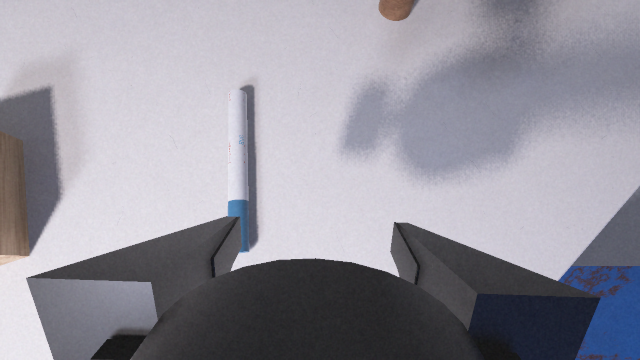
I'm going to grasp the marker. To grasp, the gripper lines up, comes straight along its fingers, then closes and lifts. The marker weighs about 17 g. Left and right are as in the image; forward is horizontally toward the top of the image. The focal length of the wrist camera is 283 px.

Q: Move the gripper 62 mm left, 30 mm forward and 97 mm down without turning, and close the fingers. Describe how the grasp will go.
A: It's held firmly, and lifts cleanly.
